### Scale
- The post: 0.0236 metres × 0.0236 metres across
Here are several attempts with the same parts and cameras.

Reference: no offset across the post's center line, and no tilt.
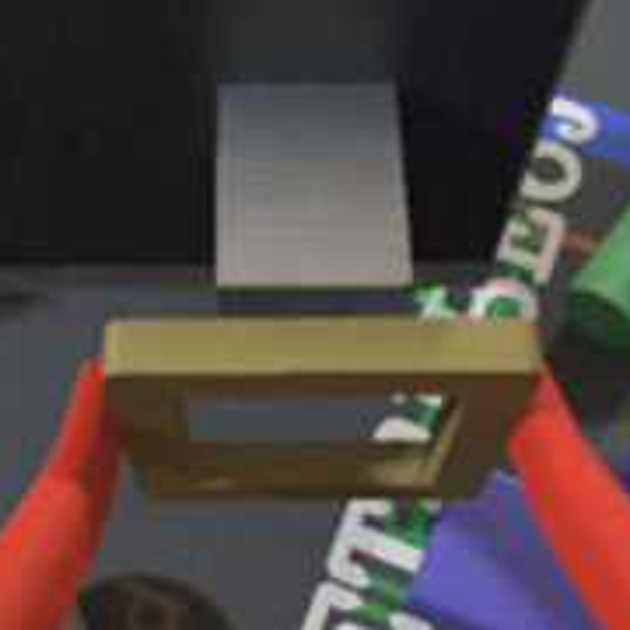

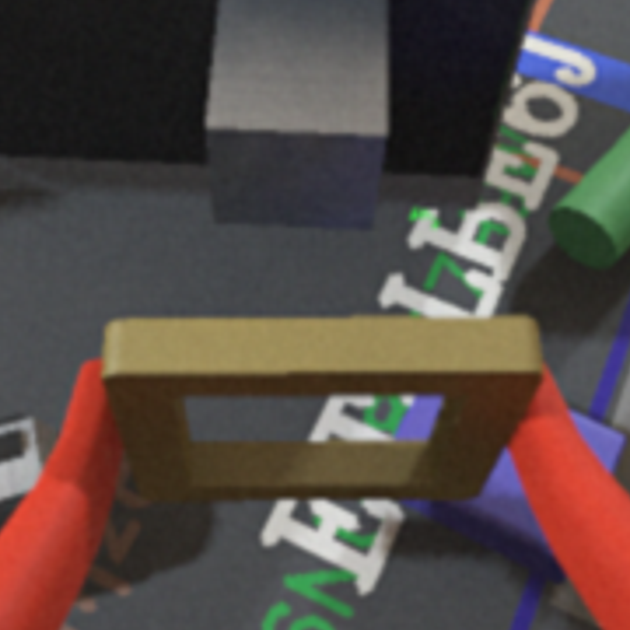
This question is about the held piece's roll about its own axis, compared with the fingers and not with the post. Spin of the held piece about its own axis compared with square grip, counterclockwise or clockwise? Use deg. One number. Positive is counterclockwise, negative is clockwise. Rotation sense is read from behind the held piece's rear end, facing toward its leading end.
0

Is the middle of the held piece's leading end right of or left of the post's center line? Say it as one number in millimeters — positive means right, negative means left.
4

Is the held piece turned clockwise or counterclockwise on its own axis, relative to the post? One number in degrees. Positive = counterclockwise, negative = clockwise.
0

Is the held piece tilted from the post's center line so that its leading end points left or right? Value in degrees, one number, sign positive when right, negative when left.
-4

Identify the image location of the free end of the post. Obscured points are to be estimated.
(294, 182)

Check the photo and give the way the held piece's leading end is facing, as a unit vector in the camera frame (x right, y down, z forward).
[0.00, -0.85, 0.52]

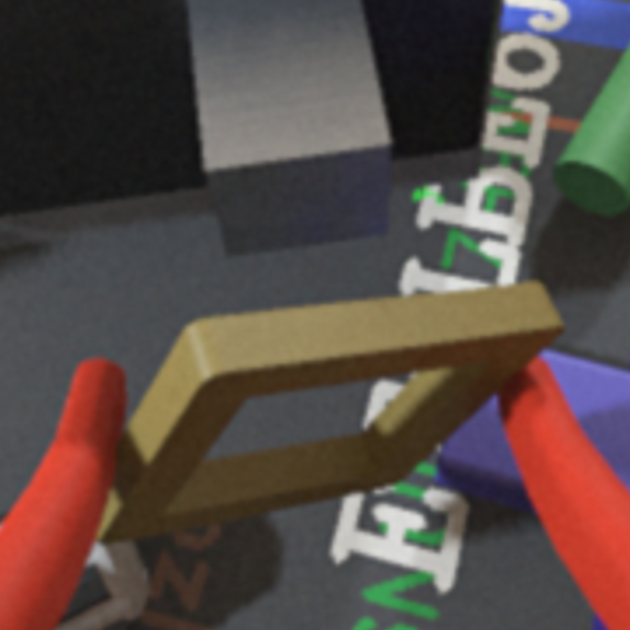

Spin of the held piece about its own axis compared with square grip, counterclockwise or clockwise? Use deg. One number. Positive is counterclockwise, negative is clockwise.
-22

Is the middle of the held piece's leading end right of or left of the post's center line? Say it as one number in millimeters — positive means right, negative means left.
-4

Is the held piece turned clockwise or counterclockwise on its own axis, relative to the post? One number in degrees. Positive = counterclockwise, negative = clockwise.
-26

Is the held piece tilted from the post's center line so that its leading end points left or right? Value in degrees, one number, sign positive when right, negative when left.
-12

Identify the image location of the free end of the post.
(302, 204)

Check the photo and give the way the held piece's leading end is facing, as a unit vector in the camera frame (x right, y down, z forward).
[-0.30, -0.80, 0.51]

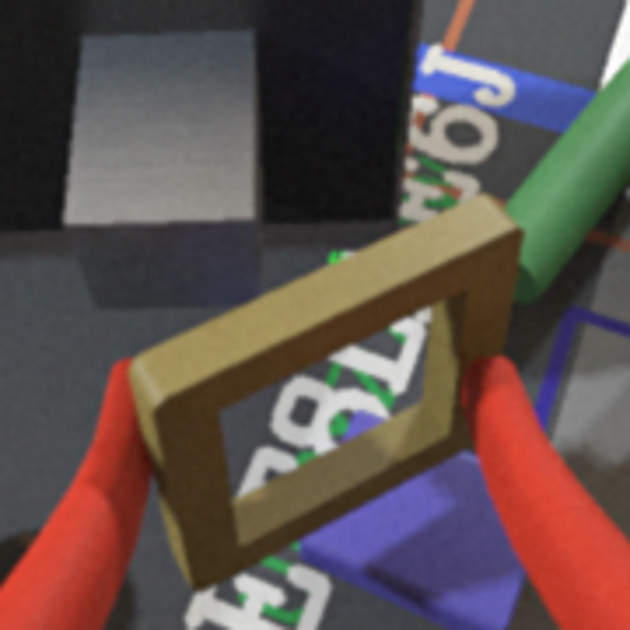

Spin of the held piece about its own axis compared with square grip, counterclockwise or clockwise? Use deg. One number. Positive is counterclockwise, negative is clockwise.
3

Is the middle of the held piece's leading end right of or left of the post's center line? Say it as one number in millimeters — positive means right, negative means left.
19

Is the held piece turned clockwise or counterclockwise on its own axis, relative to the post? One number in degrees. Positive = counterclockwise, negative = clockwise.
-2

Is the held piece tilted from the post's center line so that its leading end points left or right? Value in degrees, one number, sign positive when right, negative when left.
-28

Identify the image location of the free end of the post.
(169, 267)

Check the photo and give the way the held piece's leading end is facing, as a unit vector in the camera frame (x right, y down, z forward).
[-0.47, -0.63, 0.62]

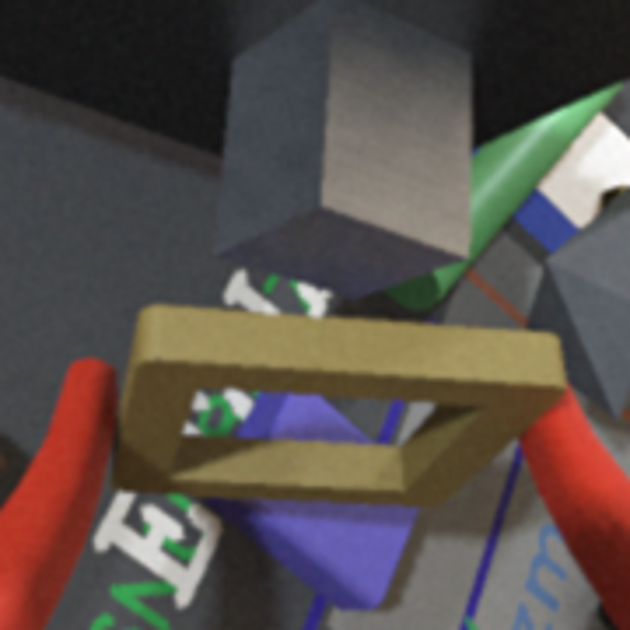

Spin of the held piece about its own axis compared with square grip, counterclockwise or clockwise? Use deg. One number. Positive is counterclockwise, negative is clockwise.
-11

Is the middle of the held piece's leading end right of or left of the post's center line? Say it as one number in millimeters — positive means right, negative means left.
-2

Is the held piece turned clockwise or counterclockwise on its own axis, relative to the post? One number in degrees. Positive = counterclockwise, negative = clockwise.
25

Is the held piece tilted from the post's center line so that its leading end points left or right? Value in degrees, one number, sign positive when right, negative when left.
-5

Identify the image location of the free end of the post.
(338, 257)

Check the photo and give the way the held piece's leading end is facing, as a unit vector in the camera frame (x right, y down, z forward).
[0.00, -0.85, 0.52]

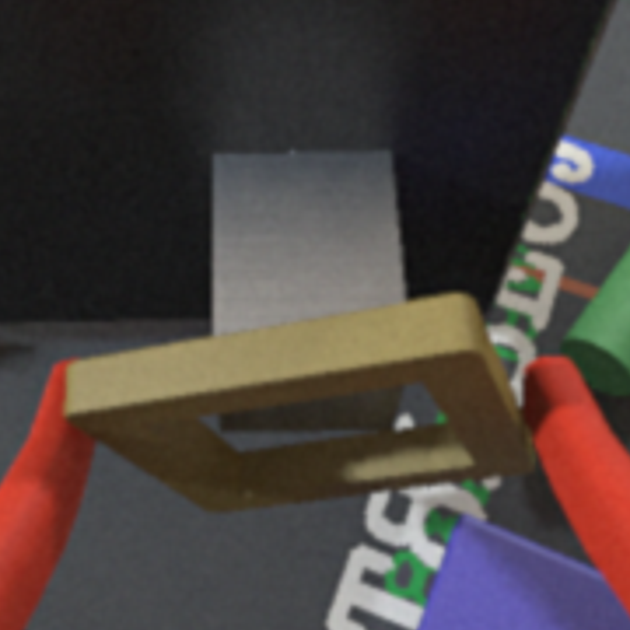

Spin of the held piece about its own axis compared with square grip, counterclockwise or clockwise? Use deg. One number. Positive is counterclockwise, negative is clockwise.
19

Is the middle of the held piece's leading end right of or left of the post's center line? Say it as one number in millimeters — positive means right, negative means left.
1

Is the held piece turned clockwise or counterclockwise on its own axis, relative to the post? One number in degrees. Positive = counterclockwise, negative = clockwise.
19

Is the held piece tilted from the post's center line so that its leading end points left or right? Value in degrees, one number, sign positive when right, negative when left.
-1

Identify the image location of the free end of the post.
(308, 400)

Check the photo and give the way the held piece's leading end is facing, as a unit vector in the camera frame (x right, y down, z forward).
[-0.03, -0.86, 0.51]

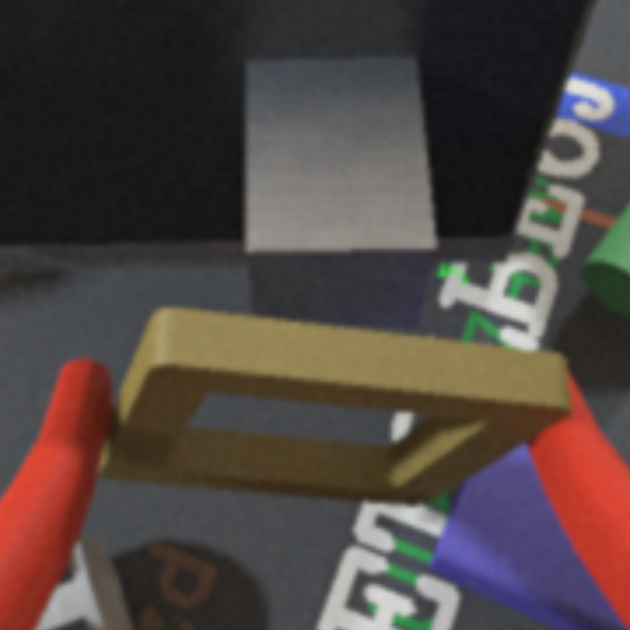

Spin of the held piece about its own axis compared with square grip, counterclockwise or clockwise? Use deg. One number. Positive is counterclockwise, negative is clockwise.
-14

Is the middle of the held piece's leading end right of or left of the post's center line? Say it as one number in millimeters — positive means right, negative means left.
-4

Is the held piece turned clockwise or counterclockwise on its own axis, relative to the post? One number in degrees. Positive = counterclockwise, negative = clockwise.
-15

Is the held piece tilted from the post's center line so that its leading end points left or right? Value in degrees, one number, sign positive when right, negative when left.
2

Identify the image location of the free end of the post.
(338, 291)

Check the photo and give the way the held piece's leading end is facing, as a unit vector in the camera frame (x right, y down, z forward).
[0.03, -0.87, 0.49]

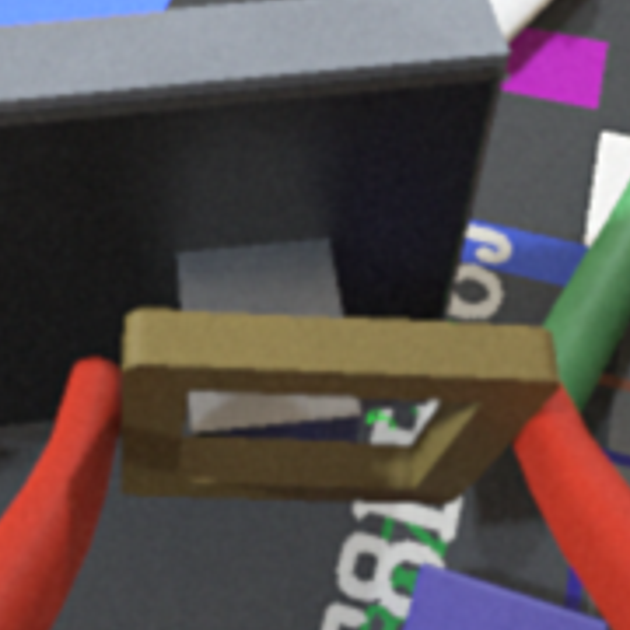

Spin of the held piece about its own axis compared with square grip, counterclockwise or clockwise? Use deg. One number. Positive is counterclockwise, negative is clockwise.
-7

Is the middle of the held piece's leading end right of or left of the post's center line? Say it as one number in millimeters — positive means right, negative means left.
6

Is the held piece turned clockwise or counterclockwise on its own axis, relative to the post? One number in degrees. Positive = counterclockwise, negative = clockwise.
-7

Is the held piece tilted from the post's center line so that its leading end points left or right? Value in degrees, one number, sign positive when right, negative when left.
6

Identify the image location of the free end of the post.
(276, 458)

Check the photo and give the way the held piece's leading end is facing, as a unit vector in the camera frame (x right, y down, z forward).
[0.00, -0.85, 0.52]
